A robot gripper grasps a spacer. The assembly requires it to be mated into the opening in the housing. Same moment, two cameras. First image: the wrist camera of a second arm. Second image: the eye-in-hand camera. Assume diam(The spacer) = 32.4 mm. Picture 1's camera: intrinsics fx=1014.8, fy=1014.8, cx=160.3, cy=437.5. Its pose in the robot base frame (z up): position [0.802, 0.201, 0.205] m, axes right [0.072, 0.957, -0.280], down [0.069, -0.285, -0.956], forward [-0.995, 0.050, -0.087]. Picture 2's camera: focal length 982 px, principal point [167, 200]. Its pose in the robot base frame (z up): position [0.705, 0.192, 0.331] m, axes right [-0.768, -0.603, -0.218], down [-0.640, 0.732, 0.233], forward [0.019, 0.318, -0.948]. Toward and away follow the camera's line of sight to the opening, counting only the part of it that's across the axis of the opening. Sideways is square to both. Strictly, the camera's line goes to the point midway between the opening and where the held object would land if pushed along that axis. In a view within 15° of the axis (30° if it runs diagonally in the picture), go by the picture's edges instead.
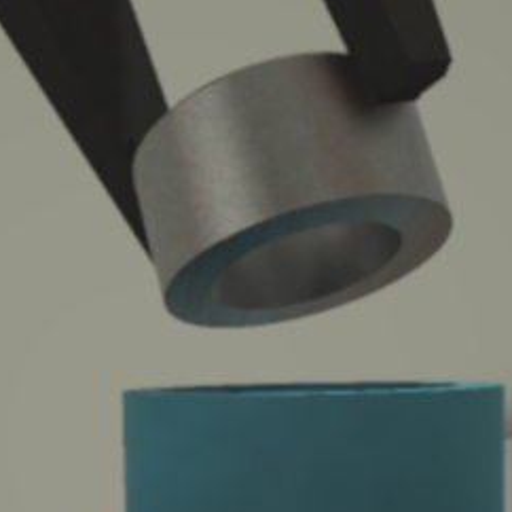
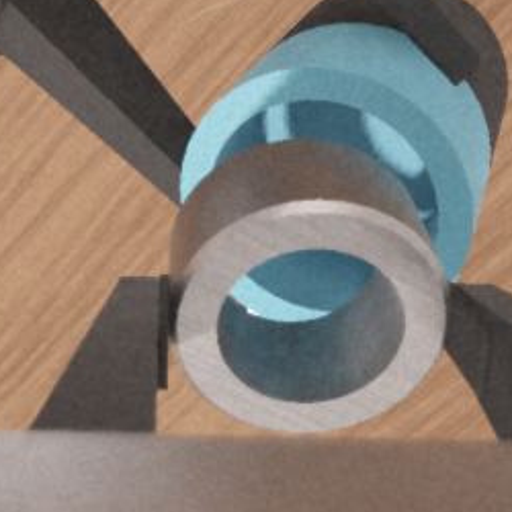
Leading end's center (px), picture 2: [294, 252]
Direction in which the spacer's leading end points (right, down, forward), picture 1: [0.22, 0.95, -0.24]
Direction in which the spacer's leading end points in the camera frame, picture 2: [0.01, -0.47, 0.88]
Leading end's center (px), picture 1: [306, 269]
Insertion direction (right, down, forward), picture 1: [0.02, 1.00, 0.08]
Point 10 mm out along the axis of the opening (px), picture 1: [306, 296]
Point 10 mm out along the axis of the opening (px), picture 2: [300, 242]
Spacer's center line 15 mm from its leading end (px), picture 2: [308, 320]
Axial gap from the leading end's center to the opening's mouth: 13.0 mm
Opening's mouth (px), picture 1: [308, 387]
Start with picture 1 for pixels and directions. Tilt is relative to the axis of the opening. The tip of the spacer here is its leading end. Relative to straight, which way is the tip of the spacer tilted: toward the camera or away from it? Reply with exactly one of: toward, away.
toward
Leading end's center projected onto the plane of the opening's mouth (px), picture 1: [307, 387]
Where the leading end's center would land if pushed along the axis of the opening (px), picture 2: [319, 210]
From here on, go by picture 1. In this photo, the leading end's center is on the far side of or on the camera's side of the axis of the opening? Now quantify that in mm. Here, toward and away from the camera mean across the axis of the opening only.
0.0 mm
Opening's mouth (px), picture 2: [319, 210]
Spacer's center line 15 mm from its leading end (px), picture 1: [273, 149]
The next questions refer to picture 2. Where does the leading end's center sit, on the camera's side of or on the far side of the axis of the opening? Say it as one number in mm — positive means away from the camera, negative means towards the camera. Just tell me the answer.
0.0
